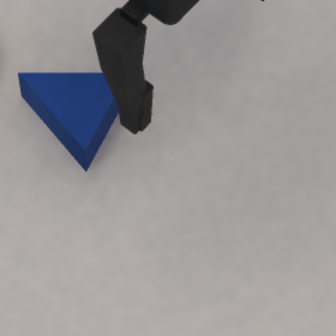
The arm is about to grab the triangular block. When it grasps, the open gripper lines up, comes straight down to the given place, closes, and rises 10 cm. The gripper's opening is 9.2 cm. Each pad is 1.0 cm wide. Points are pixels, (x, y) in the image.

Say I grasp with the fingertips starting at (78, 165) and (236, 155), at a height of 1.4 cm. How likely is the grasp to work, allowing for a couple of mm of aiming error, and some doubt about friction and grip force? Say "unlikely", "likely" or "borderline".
unlikely
